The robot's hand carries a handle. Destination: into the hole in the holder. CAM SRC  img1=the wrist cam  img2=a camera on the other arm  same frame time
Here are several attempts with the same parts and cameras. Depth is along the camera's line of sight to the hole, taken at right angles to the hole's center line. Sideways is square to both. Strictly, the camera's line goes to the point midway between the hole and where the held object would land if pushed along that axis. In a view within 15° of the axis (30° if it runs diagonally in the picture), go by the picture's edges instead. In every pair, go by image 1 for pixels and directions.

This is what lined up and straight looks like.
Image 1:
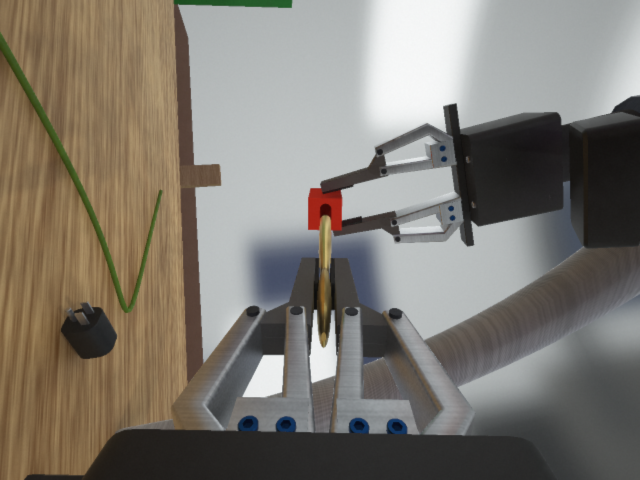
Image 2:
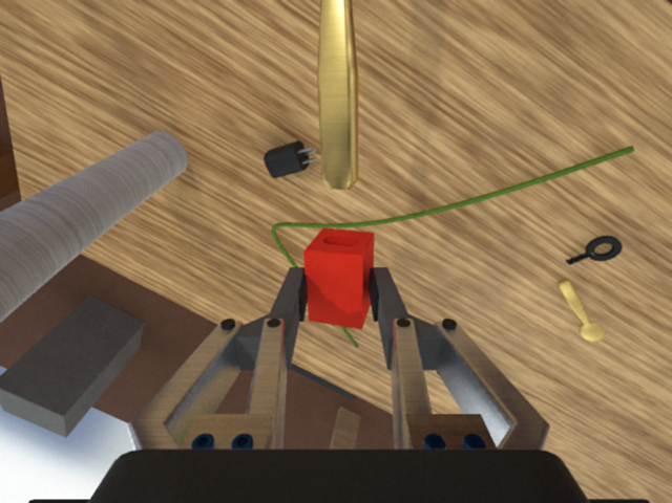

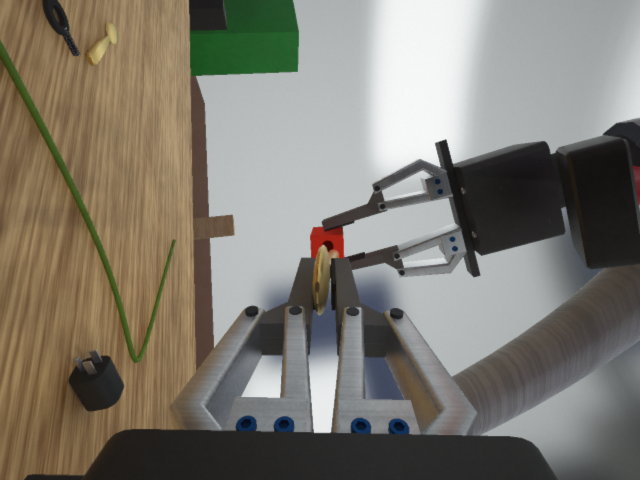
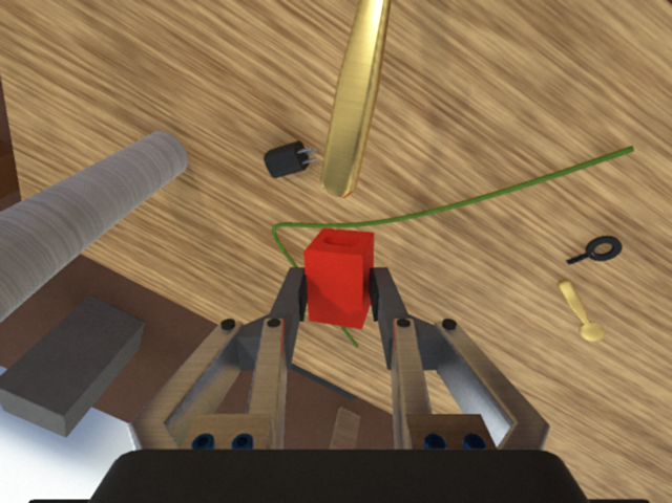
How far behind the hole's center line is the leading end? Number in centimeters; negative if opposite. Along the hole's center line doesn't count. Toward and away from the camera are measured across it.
0.02
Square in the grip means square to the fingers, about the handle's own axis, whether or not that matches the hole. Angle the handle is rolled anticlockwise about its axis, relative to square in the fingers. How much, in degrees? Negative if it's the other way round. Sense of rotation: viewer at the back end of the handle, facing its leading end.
-1
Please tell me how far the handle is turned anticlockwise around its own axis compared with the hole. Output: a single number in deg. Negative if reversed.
-3
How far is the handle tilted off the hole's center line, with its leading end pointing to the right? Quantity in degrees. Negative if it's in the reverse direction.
3
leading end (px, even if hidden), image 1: (333, 260)
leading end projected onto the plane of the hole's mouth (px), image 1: (333, 251)

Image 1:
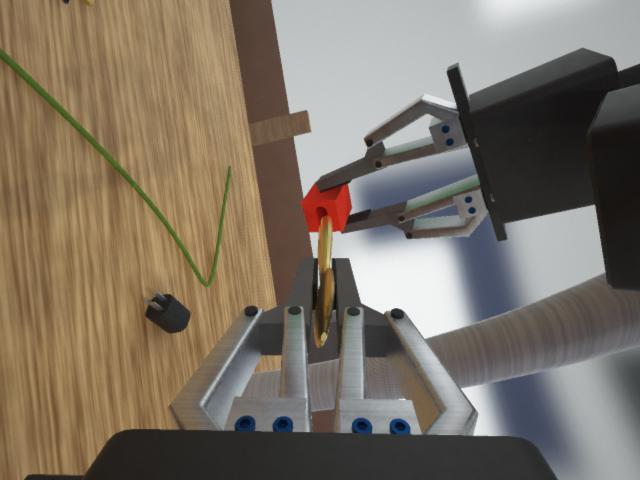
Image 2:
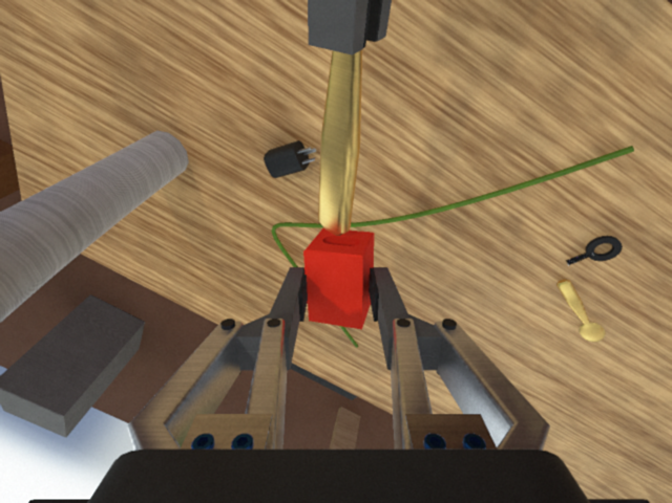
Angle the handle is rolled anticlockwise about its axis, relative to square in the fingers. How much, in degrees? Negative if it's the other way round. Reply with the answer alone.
-12
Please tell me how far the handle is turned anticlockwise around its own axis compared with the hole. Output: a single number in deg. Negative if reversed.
-23
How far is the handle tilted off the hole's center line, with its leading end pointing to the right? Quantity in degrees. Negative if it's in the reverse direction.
-8
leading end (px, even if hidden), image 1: (325, 224)
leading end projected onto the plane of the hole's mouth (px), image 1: (327, 219)

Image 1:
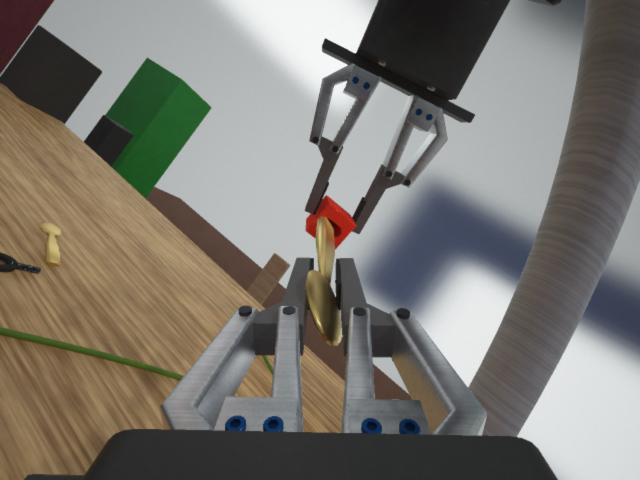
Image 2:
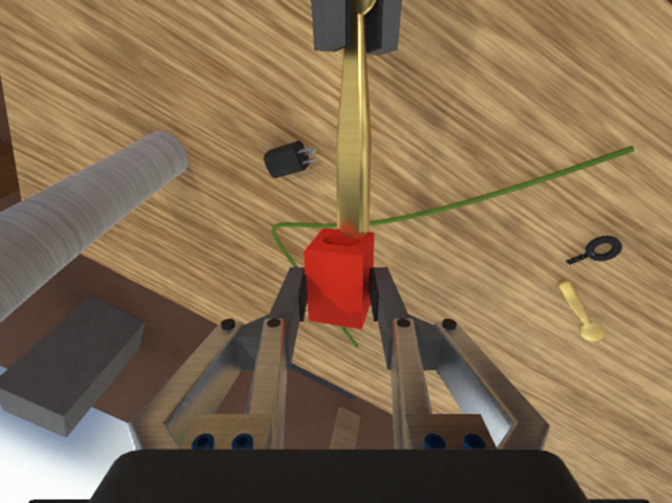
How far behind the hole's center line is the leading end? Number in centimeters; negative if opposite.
-0.42
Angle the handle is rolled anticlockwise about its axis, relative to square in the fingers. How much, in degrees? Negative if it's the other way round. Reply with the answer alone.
31
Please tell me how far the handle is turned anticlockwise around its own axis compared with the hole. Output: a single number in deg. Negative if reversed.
-19
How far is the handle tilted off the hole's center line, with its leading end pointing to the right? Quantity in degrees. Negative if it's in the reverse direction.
4
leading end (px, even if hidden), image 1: (325, 224)
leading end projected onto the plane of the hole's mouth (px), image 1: (325, 223)
